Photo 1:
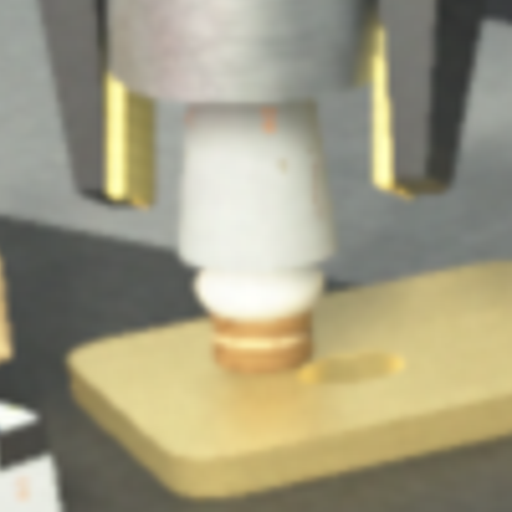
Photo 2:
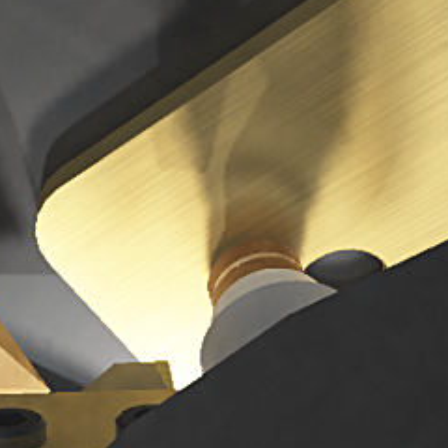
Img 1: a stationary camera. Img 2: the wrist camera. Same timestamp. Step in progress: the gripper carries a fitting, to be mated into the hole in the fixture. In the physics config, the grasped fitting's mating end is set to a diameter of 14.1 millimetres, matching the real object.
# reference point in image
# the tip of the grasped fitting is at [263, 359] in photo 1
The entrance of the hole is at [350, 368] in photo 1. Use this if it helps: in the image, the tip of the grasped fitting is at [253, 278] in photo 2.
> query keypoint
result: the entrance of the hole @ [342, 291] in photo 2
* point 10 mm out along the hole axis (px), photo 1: [341, 300]
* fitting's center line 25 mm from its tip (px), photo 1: [255, 191]
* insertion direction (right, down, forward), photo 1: [0.06, 0.96, 0.28]
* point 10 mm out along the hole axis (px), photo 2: [356, 333]
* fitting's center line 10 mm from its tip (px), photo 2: [269, 319]
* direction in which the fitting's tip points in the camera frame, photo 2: [-0.12, -0.66, 0.74]
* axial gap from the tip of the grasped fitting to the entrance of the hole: 0.7 mm
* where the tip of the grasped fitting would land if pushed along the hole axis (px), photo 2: [253, 275]
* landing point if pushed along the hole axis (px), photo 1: [264, 364]
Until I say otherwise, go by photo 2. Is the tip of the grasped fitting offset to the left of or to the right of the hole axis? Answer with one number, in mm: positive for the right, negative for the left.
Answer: -11.8
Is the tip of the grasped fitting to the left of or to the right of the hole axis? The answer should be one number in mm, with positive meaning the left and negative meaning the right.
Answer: 11.8
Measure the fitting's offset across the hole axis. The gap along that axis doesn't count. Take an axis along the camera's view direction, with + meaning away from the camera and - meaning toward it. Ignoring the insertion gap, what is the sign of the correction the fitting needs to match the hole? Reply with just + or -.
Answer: +
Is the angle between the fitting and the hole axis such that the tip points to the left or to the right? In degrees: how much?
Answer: left, 5 deg
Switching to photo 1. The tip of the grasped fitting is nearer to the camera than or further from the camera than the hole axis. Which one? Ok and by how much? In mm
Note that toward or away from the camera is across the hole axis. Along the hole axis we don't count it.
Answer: further, 7.7 mm
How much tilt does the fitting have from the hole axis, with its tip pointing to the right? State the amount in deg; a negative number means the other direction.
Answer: -5
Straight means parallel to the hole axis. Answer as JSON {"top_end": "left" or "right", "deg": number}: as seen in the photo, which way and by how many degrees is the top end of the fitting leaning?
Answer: {"top_end": "right", "deg": 5}
